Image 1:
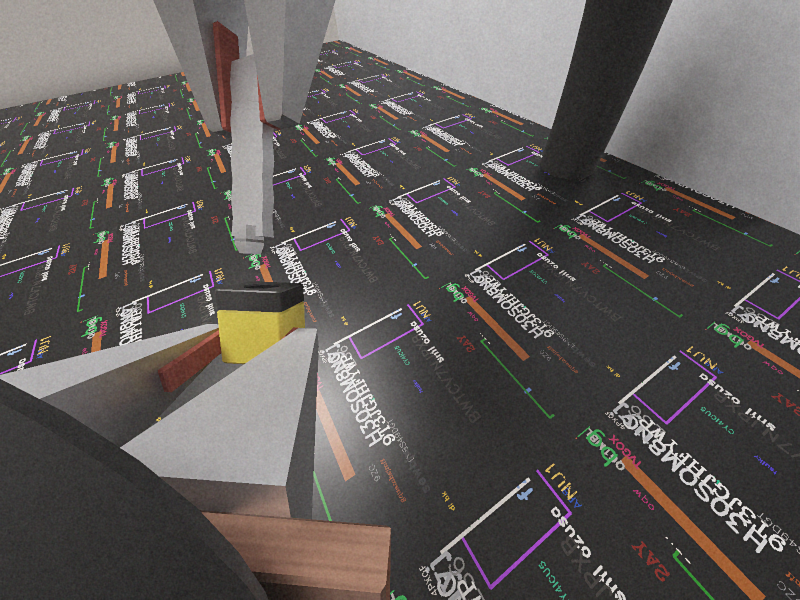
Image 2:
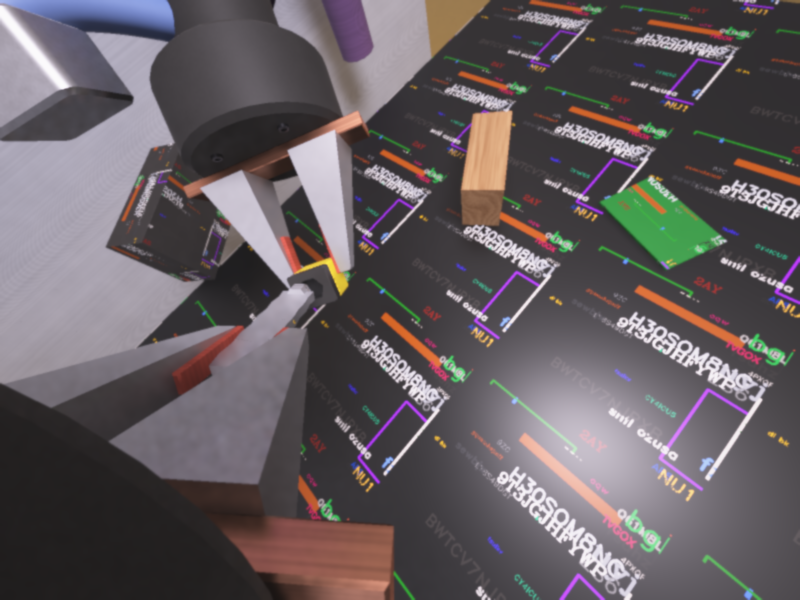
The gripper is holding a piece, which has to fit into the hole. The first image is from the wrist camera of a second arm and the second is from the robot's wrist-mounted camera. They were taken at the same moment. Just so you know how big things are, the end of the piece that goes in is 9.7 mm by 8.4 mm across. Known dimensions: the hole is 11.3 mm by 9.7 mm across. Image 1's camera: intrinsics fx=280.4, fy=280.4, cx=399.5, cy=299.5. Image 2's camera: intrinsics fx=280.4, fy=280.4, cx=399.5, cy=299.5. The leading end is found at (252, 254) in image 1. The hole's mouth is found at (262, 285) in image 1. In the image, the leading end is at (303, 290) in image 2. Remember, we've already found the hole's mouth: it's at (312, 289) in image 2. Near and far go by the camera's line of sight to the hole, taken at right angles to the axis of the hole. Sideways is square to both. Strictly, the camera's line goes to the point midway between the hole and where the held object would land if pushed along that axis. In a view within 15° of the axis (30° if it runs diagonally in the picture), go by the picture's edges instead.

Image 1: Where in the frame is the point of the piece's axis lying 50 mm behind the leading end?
(252, 82)
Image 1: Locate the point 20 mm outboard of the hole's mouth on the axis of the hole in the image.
(258, 223)
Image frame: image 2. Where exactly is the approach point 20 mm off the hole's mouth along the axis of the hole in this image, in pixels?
(295, 304)
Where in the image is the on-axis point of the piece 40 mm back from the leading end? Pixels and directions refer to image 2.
(260, 339)
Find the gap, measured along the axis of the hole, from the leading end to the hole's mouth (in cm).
1.0 cm
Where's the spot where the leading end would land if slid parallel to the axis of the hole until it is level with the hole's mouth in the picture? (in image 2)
(311, 283)
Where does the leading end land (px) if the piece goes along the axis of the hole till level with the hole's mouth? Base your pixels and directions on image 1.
(254, 287)
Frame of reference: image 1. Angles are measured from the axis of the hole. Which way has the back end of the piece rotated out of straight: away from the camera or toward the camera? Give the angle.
Away from the camera, 4°
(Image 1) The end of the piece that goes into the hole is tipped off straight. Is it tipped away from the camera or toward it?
toward
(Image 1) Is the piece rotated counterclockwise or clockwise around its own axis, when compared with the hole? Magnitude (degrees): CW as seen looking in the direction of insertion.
Clockwise, 20 degrees
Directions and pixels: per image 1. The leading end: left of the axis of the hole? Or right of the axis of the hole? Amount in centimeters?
Left, 0.2 cm
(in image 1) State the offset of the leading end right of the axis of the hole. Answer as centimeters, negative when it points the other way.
-0.2
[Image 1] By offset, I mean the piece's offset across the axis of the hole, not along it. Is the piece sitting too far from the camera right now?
No
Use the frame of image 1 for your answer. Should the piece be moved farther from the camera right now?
Yes
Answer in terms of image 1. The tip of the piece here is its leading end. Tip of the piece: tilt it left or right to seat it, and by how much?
Right by 4°
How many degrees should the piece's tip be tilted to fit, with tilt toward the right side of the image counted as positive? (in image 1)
4°
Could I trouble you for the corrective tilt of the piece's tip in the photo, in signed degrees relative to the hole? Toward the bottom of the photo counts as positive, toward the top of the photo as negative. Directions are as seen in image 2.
+6°
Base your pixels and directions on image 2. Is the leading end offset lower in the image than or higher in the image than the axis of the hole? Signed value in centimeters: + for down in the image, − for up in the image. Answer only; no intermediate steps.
-0.3
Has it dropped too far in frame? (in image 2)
No
